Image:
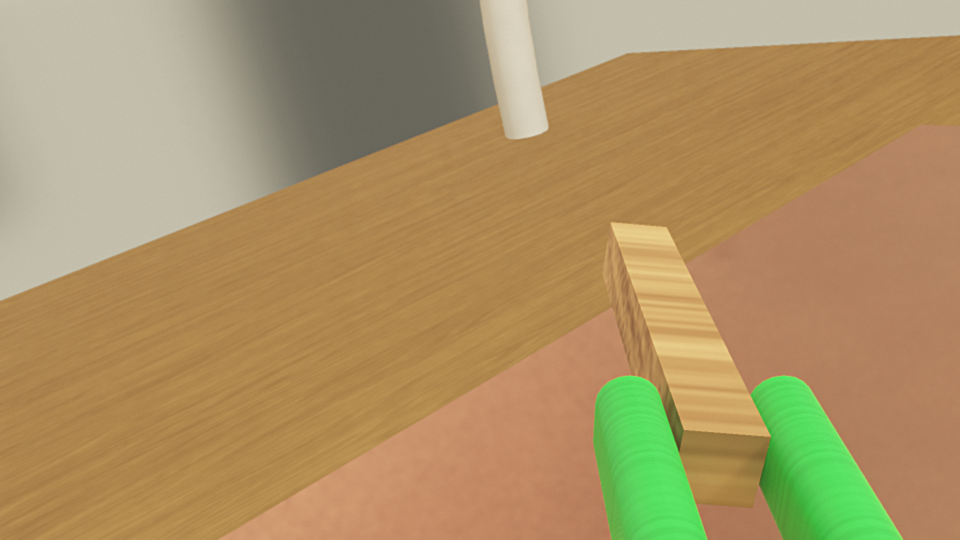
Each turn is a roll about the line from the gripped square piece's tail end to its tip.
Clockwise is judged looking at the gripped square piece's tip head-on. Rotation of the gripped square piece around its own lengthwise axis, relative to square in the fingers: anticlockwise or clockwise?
anticlockwise

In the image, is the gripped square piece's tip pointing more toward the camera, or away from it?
away
